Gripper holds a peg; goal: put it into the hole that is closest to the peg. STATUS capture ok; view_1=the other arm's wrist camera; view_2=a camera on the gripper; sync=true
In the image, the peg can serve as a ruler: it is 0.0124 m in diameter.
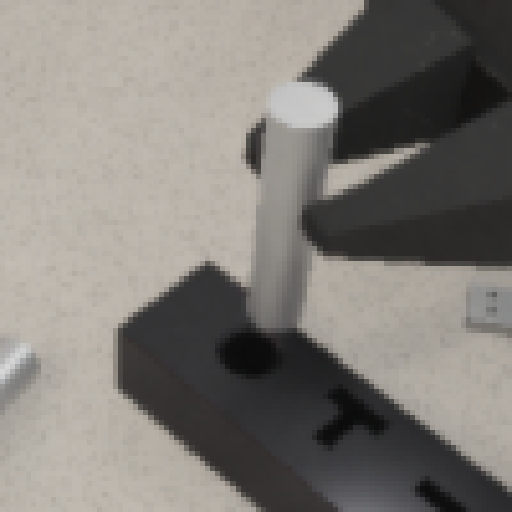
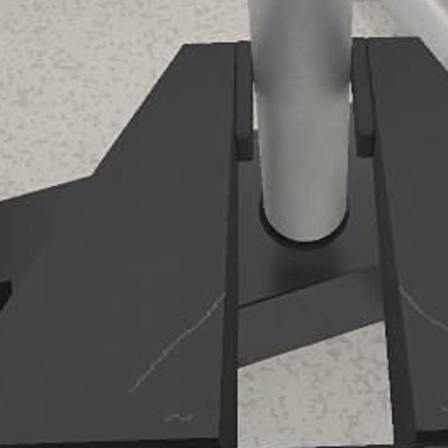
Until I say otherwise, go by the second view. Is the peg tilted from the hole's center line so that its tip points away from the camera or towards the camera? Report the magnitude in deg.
0°
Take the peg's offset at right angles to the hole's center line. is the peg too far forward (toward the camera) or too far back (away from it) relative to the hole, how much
too far forward, 5.2 mm
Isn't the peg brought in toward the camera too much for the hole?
Yes
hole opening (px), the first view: (250, 350)
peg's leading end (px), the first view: (275, 308)
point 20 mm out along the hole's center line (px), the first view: (258, 291)
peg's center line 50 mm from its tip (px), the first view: (299, 134)
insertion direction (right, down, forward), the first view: [-0.07, 0.61, 0.79]
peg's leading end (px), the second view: (305, 202)
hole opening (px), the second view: (304, 207)
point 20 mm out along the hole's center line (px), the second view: (302, 141)
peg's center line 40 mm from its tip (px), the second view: (301, 39)
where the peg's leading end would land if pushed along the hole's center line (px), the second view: (306, 237)
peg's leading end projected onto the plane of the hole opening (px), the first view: (270, 341)
